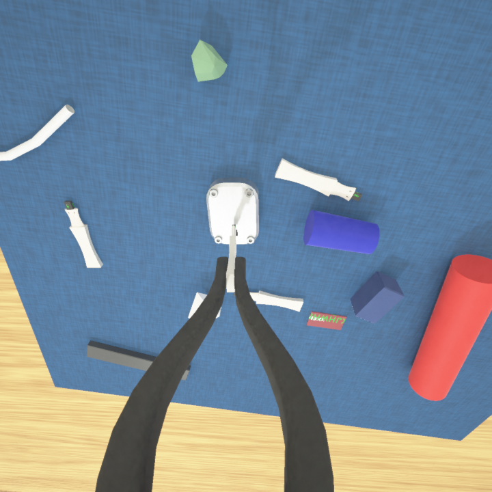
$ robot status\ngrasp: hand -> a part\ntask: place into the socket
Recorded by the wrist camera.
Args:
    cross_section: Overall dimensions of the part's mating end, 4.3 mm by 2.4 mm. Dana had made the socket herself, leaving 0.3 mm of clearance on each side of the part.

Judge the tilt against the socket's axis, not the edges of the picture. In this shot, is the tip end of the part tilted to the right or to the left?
It's tilted to the left.
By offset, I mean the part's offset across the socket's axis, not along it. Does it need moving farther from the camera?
Yes.
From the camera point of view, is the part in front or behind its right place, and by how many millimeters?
In front, 5.6 mm
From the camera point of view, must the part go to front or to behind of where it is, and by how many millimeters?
To behind, 5.6 mm
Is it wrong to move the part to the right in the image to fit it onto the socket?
No
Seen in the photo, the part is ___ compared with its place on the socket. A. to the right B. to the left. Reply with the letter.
B
